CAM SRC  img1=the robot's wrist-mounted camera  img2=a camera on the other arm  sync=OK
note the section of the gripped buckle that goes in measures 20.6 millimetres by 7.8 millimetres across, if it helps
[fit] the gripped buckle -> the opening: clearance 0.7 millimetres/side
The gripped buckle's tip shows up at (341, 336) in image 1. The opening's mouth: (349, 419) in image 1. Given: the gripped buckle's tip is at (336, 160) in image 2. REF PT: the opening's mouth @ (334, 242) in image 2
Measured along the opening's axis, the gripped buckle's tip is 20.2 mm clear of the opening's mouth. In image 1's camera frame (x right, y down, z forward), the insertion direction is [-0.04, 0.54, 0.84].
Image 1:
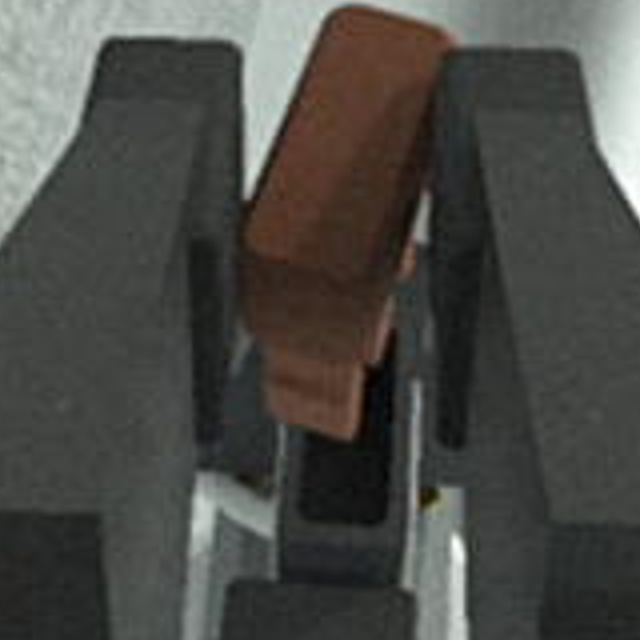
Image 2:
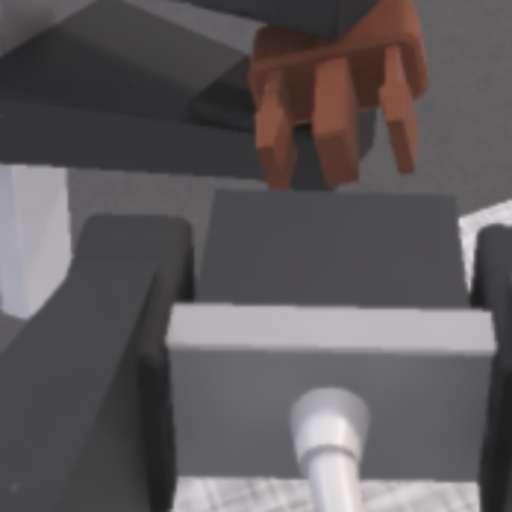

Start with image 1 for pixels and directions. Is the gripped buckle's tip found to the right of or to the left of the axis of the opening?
Left
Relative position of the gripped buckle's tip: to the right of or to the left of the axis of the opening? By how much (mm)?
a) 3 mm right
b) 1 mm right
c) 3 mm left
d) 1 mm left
d
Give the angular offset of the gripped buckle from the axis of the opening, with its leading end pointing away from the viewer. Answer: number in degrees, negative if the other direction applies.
0.0
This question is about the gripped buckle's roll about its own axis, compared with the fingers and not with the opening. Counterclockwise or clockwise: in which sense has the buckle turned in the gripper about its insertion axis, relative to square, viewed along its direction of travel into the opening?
Clockwise
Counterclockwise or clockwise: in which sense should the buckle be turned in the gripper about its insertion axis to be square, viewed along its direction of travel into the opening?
Counterclockwise
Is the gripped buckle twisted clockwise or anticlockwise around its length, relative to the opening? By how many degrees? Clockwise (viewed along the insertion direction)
Clockwise, 14.6°
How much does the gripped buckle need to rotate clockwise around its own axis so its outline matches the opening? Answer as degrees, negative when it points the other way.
-14.6
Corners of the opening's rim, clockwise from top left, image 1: (312, 317), (400, 323), (389, 528), (295, 522)
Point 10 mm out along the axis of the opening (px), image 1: (351, 380)
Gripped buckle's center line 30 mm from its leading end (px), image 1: (347, 172)
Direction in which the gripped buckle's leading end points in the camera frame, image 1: [-0.04, 0.54, 0.84]
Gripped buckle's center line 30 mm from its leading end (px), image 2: (338, 57)
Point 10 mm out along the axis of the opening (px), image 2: (335, 195)
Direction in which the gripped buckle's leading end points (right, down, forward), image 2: [0.02, 0.55, -0.83]
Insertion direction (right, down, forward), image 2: [0.02, 0.55, -0.83]
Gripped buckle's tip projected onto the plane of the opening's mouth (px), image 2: (333, 250)
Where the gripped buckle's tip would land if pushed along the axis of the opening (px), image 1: (338, 419)
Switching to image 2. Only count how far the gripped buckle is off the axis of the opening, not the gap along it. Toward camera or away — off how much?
1 mm away from the camera.
